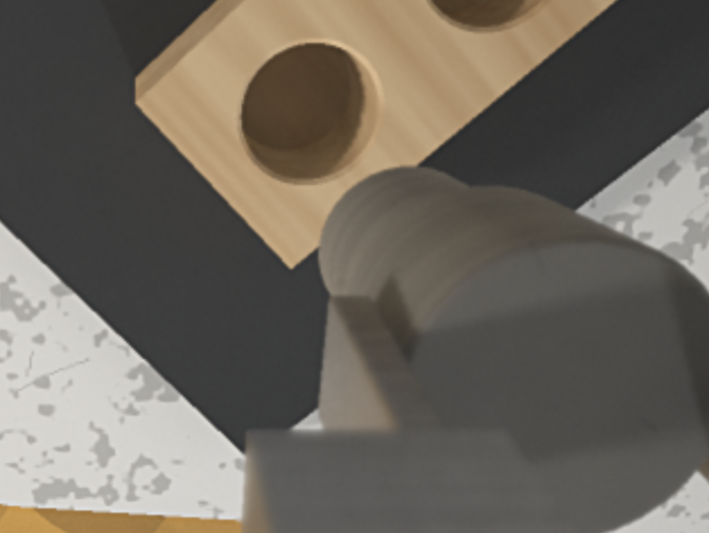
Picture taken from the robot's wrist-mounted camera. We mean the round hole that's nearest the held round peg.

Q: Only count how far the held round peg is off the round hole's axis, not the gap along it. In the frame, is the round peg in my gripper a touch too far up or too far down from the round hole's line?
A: down
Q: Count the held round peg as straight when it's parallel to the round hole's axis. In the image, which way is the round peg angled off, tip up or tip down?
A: Tip down
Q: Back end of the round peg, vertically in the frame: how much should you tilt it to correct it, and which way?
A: 6°, down
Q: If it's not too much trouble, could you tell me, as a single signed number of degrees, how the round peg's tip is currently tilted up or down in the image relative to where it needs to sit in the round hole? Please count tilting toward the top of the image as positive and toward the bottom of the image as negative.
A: -6°
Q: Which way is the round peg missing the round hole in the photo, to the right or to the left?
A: It's missing it to the right.
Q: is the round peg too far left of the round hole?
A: no
